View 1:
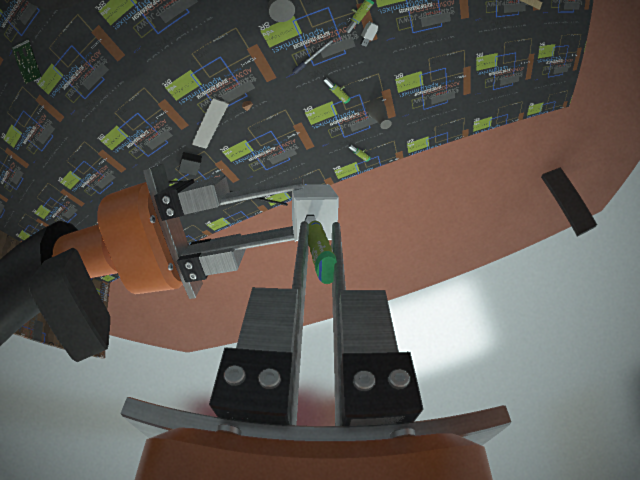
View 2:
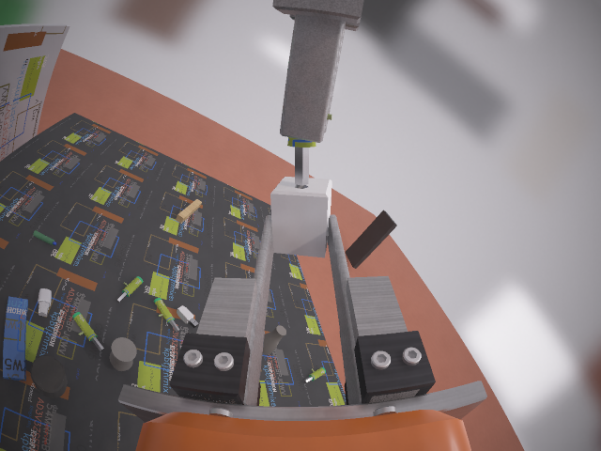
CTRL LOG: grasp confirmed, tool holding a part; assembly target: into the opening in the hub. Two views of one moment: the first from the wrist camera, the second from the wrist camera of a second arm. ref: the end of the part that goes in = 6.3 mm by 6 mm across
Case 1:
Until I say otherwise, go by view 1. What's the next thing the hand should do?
It's lined up and straight, so slide it straight in.
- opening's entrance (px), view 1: (310, 219)
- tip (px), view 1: (310, 220)
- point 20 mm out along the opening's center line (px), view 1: (314, 233)
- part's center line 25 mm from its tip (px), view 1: (316, 238)
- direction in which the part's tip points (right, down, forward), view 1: [-0.15, -0.40, 0.91]
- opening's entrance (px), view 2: (301, 186)
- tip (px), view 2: (301, 183)
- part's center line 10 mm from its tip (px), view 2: (301, 162)
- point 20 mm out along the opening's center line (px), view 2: (301, 143)
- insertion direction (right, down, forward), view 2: [0.00, 0.89, 0.46]
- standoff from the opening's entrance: 1 mm
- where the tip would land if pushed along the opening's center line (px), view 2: (301, 186)
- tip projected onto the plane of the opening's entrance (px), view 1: (310, 219)
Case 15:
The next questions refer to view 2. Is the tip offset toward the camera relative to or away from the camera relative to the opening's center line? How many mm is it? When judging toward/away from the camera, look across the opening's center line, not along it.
0 mm
